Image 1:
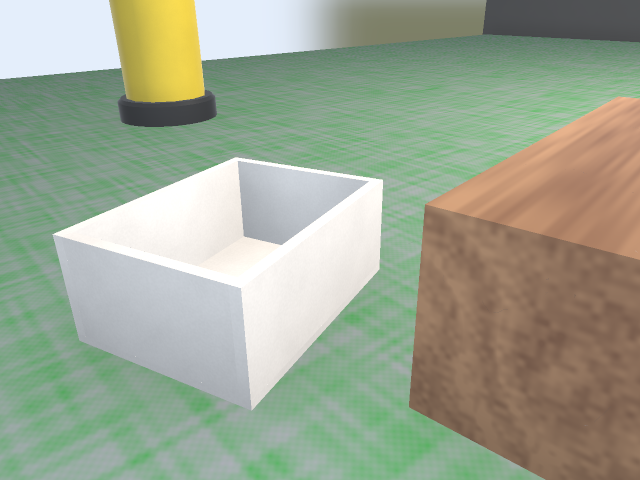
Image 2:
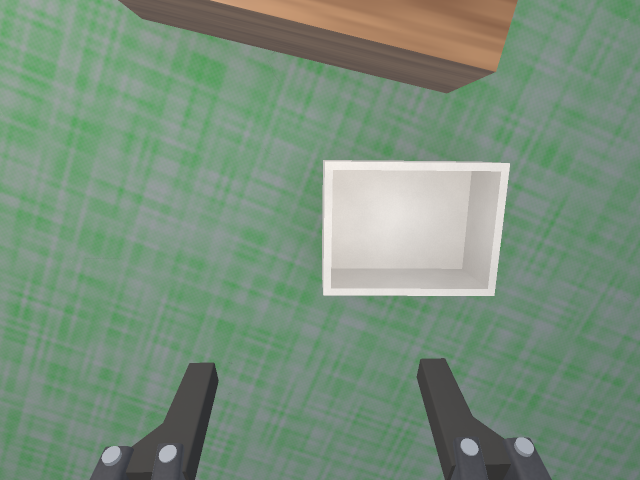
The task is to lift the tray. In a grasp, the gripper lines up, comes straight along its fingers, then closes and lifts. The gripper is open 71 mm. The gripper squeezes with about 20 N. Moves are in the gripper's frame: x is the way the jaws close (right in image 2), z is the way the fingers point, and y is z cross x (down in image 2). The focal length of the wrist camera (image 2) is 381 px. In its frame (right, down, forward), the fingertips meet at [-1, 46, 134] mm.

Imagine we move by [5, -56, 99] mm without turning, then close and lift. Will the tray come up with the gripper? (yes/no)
no

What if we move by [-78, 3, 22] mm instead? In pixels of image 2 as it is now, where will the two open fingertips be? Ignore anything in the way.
[34, 336] and [212, 333]

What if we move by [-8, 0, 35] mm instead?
[215, 303] and [380, 300]
